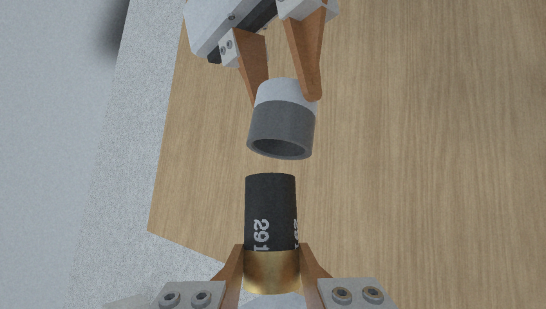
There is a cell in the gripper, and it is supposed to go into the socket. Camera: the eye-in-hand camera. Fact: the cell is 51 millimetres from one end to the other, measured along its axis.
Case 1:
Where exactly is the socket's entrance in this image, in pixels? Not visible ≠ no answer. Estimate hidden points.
[278, 150]
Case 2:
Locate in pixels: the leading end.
[270, 177]
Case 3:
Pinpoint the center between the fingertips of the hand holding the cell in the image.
[271, 251]
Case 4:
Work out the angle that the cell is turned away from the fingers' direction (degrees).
68
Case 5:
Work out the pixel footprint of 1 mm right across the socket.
1.8
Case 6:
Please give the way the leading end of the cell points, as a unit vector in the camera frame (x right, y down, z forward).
[-0.02, -0.95, 0.30]
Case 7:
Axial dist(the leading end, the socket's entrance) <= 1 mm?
No
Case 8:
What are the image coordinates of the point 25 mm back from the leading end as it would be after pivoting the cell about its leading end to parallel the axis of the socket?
[261, 227]
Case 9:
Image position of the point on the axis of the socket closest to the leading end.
[274, 178]
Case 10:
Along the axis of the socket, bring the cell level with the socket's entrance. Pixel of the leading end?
[275, 148]
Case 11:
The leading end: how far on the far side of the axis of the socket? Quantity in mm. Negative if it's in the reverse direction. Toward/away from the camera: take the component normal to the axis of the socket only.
-1
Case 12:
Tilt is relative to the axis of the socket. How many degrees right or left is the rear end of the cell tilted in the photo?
10° right.
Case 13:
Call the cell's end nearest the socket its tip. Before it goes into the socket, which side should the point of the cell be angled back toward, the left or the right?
It should be angled back toward the right.
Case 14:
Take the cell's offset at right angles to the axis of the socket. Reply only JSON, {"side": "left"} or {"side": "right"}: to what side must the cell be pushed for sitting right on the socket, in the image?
{"side": "right"}
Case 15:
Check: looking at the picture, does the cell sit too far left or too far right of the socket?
Too far left
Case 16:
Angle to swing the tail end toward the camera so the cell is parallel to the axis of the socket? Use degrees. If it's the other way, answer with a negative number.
0
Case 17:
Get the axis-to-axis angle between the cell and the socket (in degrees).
10
